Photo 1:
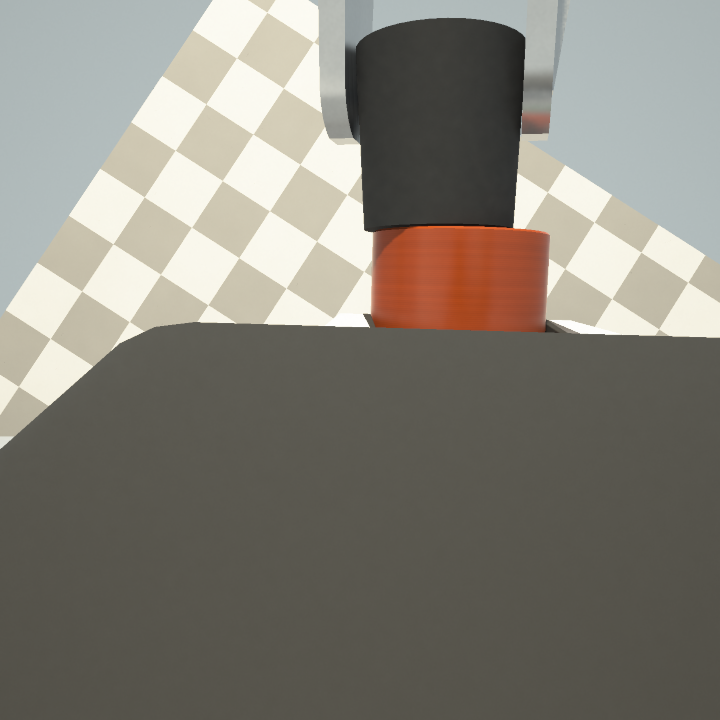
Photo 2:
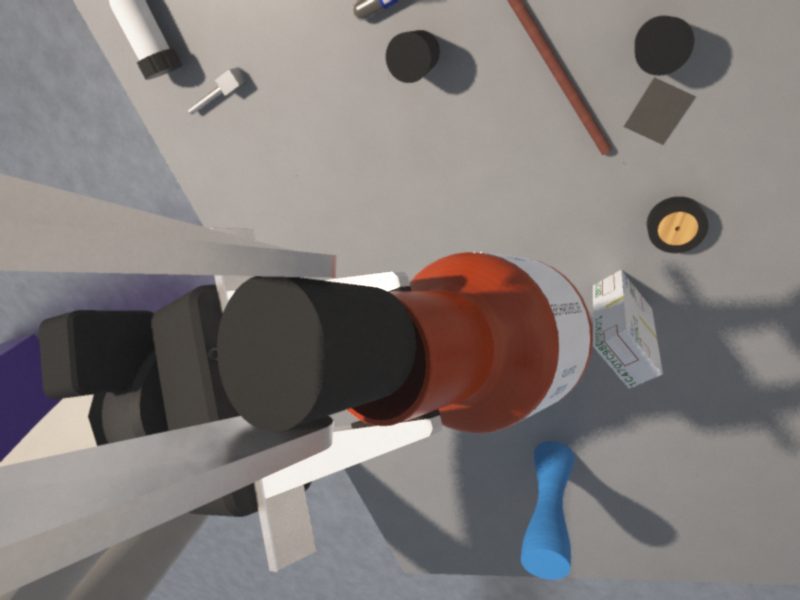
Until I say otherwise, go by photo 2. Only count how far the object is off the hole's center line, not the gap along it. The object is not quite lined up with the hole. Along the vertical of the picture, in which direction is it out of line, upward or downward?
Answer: Upward
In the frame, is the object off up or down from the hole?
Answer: up
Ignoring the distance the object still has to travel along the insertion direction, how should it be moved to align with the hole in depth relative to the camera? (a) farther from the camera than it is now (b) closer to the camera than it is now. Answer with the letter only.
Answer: b
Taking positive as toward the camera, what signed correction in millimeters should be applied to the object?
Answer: +1 mm
